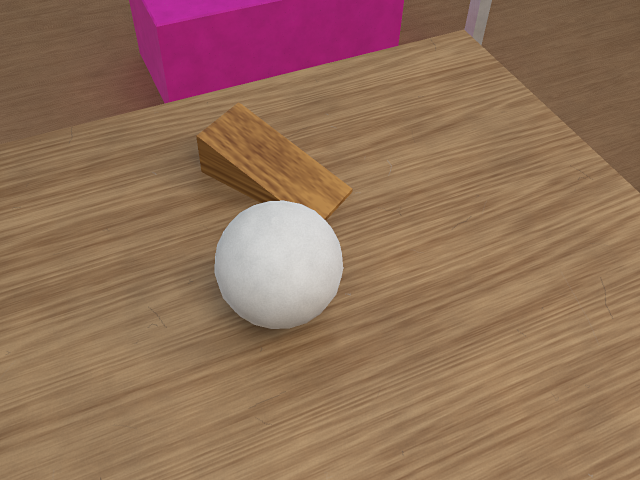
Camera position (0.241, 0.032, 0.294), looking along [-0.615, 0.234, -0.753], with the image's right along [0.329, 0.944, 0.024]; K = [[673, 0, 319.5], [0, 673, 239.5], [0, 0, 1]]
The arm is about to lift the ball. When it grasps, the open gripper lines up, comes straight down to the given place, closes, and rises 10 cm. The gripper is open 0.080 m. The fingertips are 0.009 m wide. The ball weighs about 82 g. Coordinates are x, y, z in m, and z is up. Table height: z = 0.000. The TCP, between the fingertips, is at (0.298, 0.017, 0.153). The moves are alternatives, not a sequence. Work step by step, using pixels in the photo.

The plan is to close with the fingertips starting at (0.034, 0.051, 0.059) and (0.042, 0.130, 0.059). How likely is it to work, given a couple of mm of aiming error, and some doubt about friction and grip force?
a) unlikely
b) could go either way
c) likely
Open fingertips: (197, 245) and (365, 218)
Their height above the table: 0.059 m
Way in: clear.
The fingers overlap it by 0.005 m from their tips.
They meet a corner or a slope.
That's too steep for friction to hold.
Answer: a

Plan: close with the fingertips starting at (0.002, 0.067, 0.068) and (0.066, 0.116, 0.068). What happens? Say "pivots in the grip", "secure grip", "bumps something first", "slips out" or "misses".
Open fingertips: (215, 178) and (357, 249)
Their height above the table: 0.068 m
Way in: clear.
Between the pads: nothing. They close 0.004 m short of it.
Answer: misses
